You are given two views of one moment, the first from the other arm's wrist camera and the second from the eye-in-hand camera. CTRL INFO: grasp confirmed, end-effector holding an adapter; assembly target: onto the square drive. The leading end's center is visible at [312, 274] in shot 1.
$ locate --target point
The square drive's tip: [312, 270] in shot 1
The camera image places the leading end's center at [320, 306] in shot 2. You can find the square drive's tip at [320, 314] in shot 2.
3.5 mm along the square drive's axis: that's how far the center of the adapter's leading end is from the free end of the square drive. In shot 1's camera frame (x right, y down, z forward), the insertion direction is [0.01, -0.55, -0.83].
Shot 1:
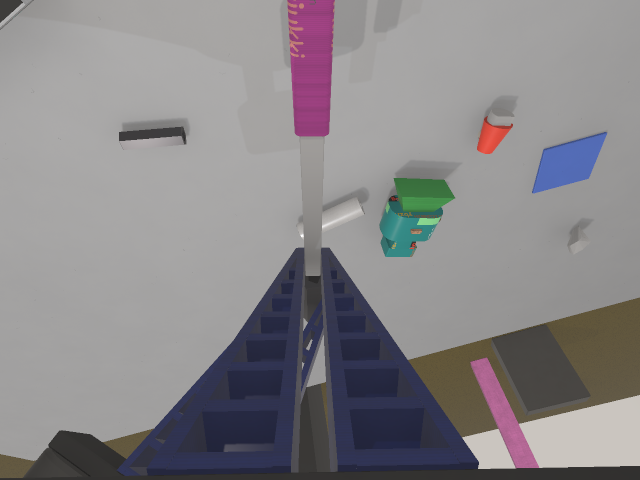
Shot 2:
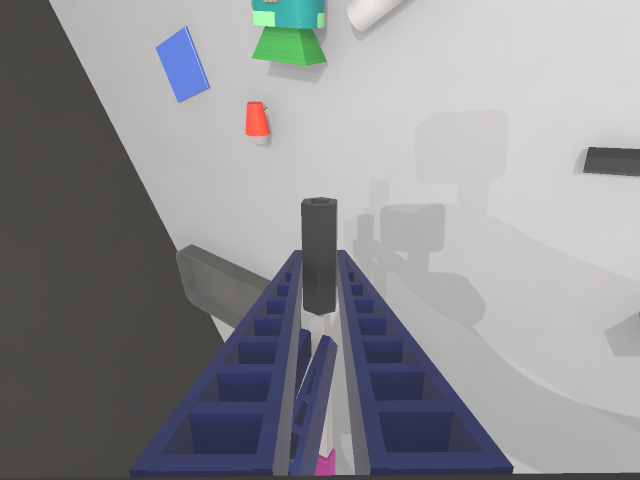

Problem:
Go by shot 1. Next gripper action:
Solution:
Swing the adapter's rear end 2° nearer to the camera, pivoting on its leading end. Twist it 22° clockwise, as seen from its rear end. Then slide it straight on.
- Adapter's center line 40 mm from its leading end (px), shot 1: [312, 308]
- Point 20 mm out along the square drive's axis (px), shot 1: [313, 291]
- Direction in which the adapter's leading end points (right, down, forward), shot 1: [0.02, -0.52, -0.85]
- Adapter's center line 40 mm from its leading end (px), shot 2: [319, 210]
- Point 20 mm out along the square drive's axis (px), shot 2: [319, 269]
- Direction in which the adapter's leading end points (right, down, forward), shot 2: [0.00, 0.95, 0.32]
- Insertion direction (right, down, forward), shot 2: [0.02, 0.94, 0.35]
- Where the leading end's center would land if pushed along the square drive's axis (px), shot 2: [320, 314]
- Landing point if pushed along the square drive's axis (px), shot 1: [312, 270]

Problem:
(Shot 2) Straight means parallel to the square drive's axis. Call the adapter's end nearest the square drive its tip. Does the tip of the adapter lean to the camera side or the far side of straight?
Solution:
It leans to the camera side, by 2°.
